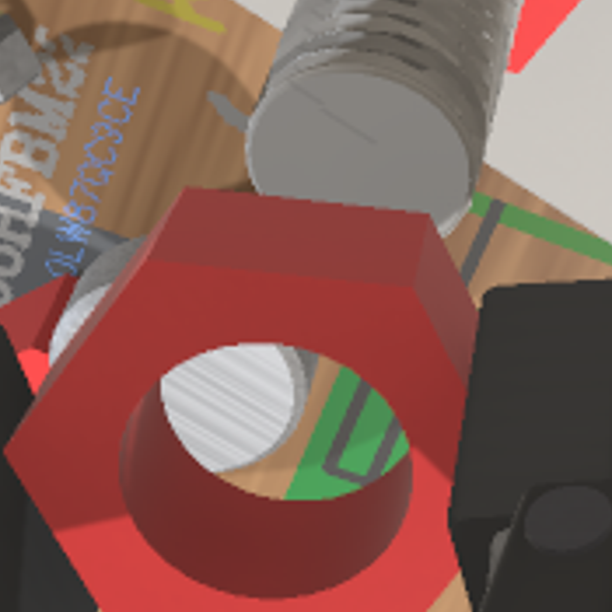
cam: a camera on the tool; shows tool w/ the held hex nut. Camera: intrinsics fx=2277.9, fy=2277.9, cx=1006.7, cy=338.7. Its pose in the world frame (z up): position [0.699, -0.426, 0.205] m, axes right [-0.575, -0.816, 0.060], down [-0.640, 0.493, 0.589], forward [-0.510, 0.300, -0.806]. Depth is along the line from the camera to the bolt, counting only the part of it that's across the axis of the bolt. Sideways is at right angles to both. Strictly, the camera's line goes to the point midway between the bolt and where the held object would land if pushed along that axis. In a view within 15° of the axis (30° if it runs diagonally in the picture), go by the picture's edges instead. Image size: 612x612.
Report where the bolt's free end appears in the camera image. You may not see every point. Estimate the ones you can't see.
(360, 166)
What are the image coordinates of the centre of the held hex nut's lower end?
(295, 384)
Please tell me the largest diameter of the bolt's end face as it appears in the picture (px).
222 px
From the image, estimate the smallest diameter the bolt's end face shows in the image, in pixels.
176 px
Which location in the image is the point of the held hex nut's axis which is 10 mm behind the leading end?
(275, 448)
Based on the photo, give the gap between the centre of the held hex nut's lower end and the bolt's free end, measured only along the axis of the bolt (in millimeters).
13.7 mm
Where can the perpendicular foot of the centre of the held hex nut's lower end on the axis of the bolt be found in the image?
(323, 282)
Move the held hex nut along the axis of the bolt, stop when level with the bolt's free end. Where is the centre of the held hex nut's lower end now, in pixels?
(333, 265)
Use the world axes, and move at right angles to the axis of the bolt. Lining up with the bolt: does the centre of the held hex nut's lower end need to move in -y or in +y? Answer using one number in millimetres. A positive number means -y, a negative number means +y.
7.2
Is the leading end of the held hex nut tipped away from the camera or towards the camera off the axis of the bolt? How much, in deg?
away, 14.9°
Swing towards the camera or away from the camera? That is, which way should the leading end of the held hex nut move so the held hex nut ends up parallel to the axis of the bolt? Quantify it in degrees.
towards, 14.9°
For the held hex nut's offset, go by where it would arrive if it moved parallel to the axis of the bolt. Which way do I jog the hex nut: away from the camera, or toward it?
toward
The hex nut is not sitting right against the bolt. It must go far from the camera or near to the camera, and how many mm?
Near to the camera, by 8.6 mm.
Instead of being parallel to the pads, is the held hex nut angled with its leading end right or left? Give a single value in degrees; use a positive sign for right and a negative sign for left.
-6.3
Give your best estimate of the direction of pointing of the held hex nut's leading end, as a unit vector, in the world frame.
[-0.13, 0.22, -0.97]
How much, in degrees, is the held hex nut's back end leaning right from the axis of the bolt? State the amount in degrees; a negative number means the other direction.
0.0
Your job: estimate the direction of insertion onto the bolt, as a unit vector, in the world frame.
[0.00, 0.00, -1.00]
